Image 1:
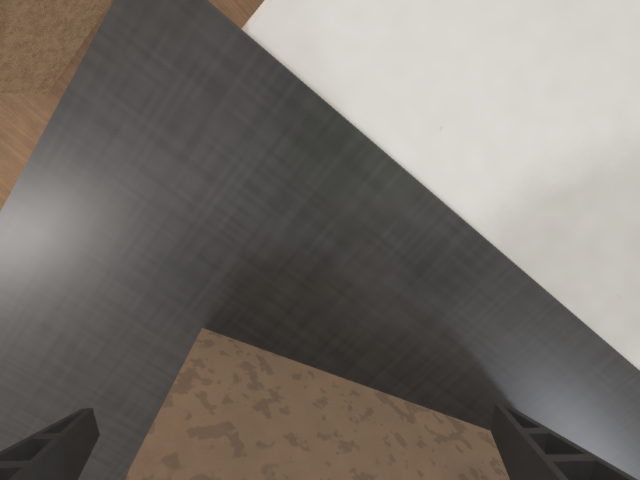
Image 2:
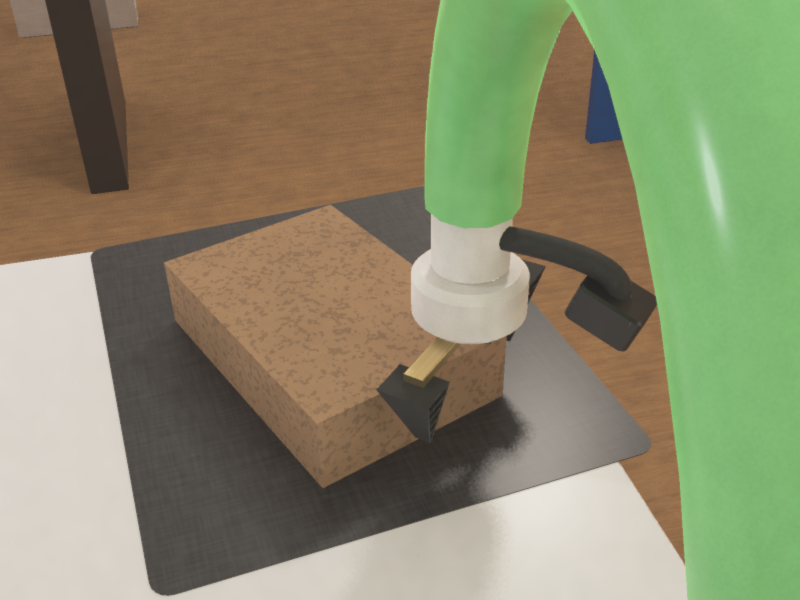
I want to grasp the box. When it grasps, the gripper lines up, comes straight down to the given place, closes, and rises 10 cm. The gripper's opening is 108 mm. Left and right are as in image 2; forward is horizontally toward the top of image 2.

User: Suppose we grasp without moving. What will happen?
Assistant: It slips out as the fingers close.
